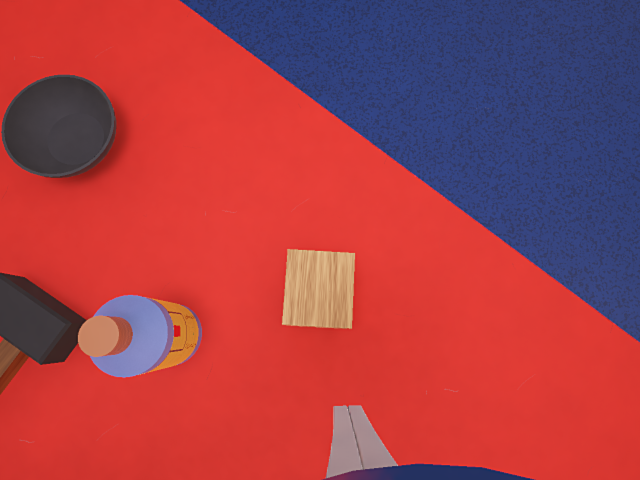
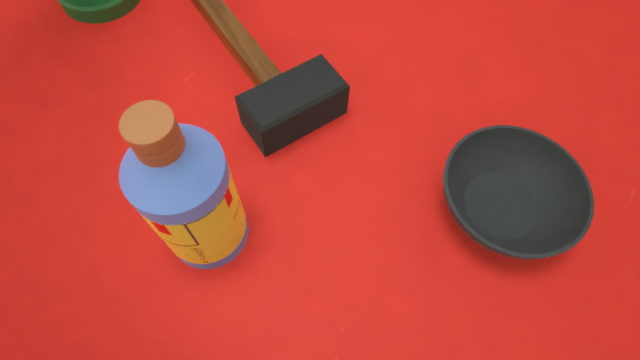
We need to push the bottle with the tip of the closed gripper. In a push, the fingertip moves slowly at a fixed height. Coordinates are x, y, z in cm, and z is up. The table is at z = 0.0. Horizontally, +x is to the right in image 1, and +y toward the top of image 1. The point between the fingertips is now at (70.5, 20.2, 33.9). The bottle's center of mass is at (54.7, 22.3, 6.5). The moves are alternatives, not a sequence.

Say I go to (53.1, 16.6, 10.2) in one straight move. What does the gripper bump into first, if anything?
Nothing

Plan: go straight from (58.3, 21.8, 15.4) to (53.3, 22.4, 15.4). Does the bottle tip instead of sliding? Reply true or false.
true
